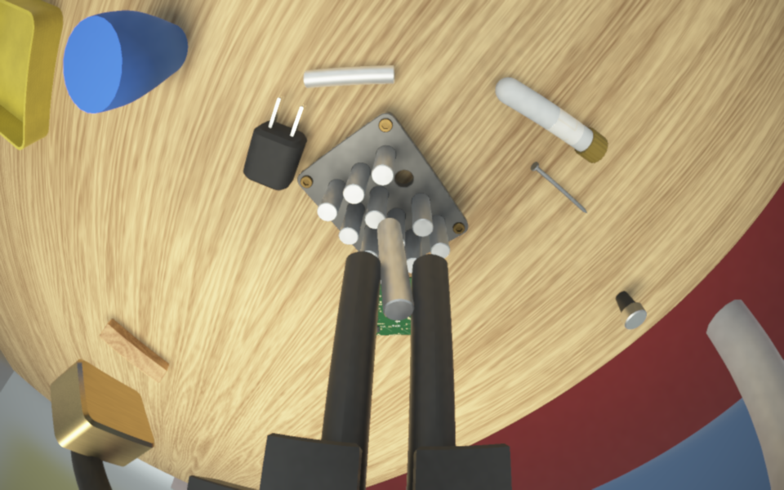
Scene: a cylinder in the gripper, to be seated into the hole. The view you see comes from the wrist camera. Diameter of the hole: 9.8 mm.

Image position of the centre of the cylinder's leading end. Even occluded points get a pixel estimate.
(388, 227)

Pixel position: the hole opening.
(404, 178)

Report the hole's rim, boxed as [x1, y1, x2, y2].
[394, 170, 413, 187]

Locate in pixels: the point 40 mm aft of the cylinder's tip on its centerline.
(397, 299)

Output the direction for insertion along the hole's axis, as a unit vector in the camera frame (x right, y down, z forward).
[0.04, -0.56, 0.83]

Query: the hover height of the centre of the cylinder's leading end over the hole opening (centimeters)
4.4 cm

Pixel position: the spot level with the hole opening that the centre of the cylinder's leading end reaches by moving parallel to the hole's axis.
(392, 184)

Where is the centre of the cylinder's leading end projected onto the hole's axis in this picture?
(403, 221)

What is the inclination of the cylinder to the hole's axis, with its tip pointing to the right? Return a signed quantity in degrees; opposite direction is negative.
-6

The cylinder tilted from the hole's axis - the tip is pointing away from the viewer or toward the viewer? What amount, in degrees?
Toward, 3°

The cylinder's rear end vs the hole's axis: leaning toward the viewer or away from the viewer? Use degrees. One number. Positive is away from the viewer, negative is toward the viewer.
3

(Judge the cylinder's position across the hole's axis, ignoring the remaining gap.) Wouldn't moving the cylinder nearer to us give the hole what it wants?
Yes

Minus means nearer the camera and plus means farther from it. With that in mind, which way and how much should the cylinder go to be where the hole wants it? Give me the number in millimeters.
-3 mm
